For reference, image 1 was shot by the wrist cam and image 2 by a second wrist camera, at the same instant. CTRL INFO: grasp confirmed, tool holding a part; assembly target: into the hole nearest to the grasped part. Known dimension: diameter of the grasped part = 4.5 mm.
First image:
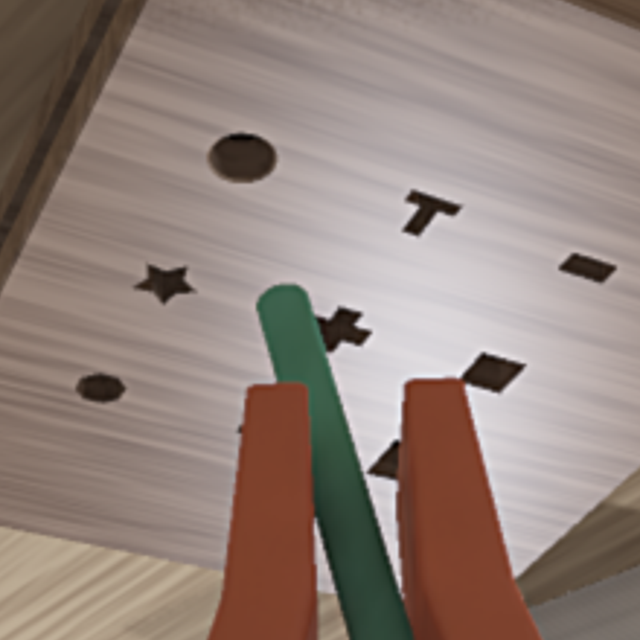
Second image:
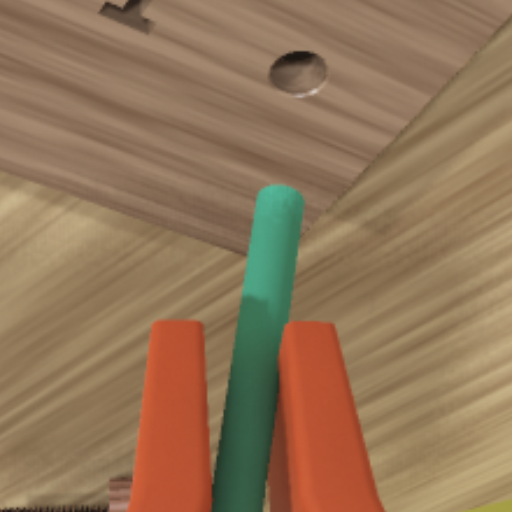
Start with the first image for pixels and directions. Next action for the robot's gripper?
Swing the part's back end 10° left and 5° to the far side, pivoting on its tip. Move the part 3.0 mm left. Then push it straight in.
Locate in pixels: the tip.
(282, 303)
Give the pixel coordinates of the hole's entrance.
(242, 158)
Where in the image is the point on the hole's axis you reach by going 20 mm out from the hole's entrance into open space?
(246, 338)
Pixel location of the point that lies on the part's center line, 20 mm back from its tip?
(337, 487)
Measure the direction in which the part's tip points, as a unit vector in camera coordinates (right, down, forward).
[-0.24, -0.78, 0.58]
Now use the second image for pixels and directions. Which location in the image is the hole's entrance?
(299, 74)
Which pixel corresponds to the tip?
(280, 200)
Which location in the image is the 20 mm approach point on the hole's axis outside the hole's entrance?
(316, 228)
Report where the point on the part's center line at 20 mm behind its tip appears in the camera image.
(254, 383)
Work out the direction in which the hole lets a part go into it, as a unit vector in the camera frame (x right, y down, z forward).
[-0.06, -0.85, 0.53]
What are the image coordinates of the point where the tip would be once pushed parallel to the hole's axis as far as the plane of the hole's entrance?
(268, 74)
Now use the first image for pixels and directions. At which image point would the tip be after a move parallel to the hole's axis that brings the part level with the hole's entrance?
(276, 156)
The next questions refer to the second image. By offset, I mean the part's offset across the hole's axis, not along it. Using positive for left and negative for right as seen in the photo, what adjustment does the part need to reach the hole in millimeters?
-3.0 mm
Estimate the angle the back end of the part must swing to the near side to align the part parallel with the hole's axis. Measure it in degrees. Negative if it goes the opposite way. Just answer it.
+3
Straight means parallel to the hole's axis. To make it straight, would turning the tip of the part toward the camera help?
No
